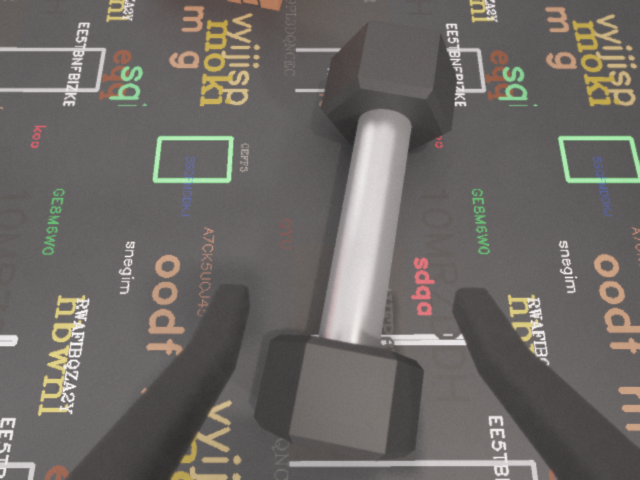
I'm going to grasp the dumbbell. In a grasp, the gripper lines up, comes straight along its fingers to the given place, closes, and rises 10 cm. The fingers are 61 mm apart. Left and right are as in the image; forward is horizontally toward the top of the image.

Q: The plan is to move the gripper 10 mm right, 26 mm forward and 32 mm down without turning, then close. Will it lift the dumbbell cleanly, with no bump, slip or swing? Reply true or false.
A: false
